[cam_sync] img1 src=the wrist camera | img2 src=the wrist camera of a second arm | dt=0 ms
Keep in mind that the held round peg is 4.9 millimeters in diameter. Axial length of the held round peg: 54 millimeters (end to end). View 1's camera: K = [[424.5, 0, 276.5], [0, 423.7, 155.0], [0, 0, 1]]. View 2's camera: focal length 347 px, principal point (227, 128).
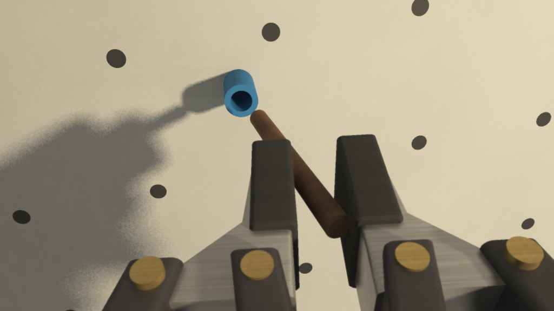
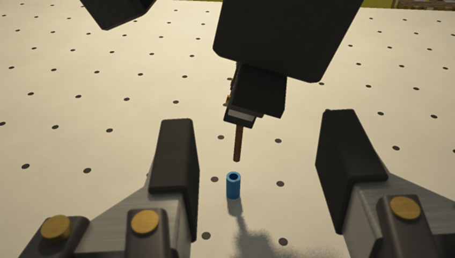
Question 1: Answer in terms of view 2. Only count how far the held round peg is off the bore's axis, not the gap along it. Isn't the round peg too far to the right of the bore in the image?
Yes
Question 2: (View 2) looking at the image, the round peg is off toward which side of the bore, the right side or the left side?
the right side
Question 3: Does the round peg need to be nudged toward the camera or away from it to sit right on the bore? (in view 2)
Toward it
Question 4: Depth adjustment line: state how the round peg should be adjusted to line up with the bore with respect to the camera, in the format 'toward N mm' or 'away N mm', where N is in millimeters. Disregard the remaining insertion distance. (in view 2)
toward 4 mm
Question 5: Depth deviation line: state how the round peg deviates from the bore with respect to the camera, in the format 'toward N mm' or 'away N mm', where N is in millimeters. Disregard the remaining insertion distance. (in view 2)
away 4 mm
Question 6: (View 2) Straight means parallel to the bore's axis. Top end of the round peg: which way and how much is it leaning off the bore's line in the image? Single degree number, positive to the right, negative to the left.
3°
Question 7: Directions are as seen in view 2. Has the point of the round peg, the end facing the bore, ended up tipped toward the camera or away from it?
Toward the camera
